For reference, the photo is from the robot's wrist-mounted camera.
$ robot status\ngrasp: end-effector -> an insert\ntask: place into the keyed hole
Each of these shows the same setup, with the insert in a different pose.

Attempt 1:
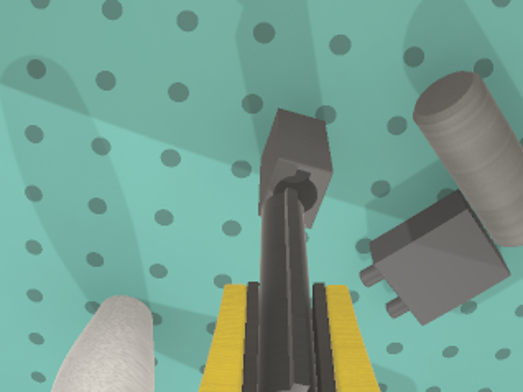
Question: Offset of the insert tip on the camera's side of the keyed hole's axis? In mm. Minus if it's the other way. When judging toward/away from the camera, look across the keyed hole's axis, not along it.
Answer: -1.1
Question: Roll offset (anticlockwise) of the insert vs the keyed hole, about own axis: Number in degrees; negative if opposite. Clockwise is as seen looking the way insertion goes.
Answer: -2
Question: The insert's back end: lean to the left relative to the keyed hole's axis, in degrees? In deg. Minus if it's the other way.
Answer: 0
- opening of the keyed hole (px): (295, 195)
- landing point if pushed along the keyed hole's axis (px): (282, 199)
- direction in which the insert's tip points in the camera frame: [0.02, -0.31, 0.95]
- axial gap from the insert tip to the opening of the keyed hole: 6.5 mm

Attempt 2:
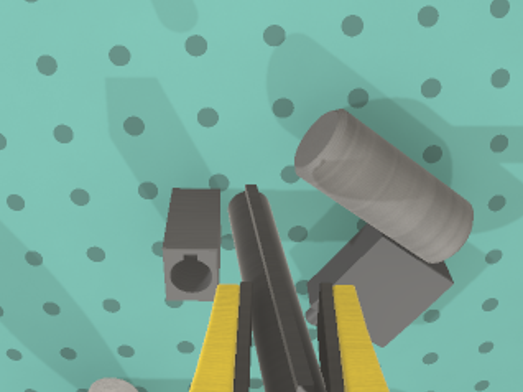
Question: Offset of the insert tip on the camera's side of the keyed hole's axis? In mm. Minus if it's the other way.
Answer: +25.9
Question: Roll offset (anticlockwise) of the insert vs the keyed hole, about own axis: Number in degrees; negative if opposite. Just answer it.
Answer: -4
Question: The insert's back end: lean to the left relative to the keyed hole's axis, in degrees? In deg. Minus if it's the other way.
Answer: -7
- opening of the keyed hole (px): (191, 276)
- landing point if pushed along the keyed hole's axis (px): (248, 202)
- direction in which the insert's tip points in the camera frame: [-0.14, -0.34, 0.93]
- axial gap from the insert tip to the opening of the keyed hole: 3.1 mm

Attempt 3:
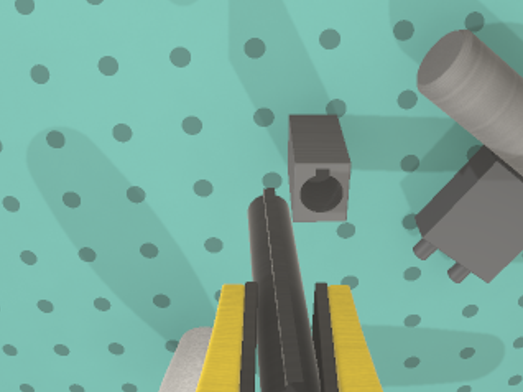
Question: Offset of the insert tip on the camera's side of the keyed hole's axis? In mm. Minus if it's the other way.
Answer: +2.2
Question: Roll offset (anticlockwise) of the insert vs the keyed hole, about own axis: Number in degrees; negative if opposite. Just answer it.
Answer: 0
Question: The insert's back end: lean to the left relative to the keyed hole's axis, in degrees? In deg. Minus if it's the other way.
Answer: -3
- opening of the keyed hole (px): (321, 193)
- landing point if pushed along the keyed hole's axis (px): (267, 192)
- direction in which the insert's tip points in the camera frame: [-0.05, -0.31, 0.95]
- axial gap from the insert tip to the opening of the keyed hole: 10.4 mm

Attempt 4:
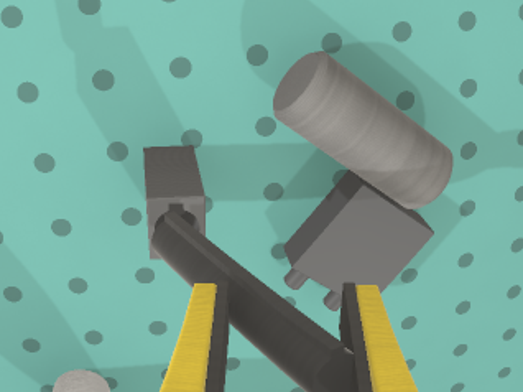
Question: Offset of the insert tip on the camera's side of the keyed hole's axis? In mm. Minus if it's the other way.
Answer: +0.3
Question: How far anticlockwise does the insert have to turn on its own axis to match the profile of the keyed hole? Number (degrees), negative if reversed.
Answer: -1
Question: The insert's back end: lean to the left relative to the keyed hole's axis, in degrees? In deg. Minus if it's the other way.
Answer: -22
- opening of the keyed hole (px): (177, 229)
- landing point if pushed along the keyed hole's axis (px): (169, 228)
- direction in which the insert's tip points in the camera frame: [-0.52, -0.16, 0.84]
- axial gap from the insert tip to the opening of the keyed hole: 4.9 mm

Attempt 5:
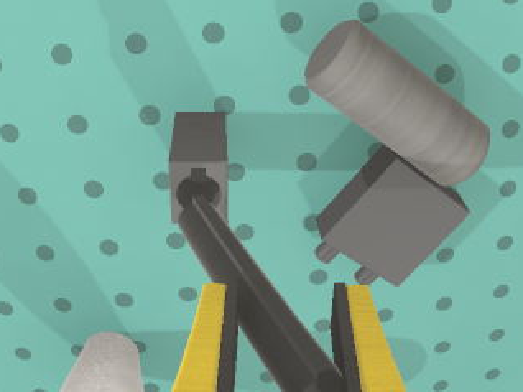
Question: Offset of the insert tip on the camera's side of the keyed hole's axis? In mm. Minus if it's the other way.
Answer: -4.1
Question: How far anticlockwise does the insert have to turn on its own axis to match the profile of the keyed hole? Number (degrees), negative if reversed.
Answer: 0
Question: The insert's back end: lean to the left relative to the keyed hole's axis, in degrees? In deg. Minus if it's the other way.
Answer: -19
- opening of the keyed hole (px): (198, 194)
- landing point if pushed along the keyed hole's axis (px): (198, 207)
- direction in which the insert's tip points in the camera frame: [-0.39, -0.27, 0.88]
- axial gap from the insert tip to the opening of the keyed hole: 6.2 mm

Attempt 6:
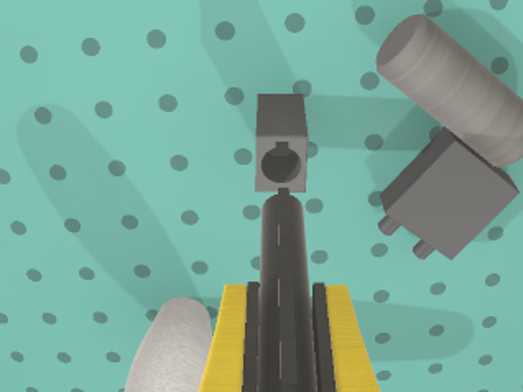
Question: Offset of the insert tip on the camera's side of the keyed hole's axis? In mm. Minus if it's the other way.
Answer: 0.0
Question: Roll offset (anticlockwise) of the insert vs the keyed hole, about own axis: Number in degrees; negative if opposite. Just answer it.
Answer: 0
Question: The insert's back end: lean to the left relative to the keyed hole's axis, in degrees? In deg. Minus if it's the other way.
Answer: 0
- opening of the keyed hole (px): (281, 165)
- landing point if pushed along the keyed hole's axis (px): (281, 165)
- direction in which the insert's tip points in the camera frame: [0.02, -0.31, 0.95]
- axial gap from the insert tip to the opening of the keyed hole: 26.8 mm
